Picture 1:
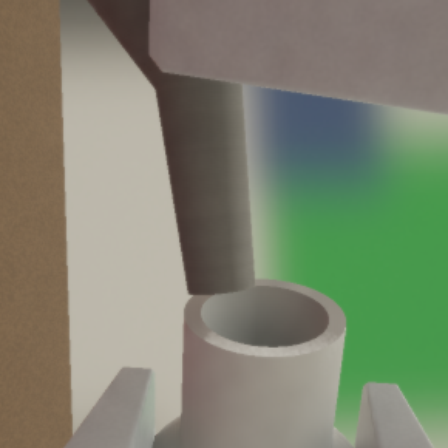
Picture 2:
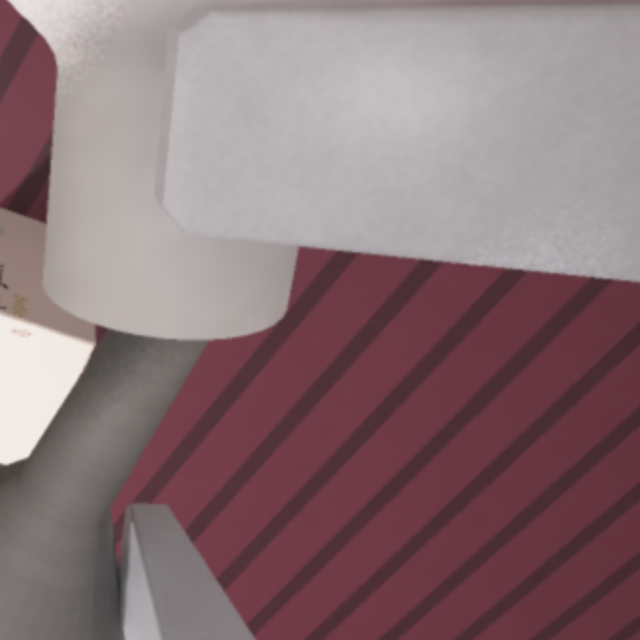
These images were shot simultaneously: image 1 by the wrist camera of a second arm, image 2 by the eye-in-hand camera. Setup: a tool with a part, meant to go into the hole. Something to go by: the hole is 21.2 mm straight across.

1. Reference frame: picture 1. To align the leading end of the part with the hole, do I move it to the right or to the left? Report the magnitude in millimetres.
right, 7.2 mm
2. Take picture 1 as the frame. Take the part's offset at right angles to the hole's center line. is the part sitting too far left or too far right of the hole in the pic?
too far left
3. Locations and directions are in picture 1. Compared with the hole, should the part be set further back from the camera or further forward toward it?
Further back
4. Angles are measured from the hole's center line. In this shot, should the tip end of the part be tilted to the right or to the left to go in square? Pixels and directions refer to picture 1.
It should be tilted to the left.
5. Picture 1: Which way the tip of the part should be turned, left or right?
It should be turned to the left.
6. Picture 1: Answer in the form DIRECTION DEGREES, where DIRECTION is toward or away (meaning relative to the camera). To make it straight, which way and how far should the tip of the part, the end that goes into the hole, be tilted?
away 20
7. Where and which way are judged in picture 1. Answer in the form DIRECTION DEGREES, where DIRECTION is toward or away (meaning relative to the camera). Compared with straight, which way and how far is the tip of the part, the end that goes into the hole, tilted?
toward 20
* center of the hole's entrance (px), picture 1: (265, 314)
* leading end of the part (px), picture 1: (221, 289)
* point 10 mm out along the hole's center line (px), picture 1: (269, 259)
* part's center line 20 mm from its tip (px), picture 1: (207, 162)
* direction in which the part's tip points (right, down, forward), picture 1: [0.11, 0.99, 0.09]
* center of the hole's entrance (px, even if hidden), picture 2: (162, 289)
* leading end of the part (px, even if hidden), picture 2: (173, 310)
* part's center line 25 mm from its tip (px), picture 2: (86, 453)
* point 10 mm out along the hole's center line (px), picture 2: (152, 369)
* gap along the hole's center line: 5.6 mm
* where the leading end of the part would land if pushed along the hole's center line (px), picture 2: (179, 267)
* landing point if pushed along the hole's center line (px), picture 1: (220, 320)
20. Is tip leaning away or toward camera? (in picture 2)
toward
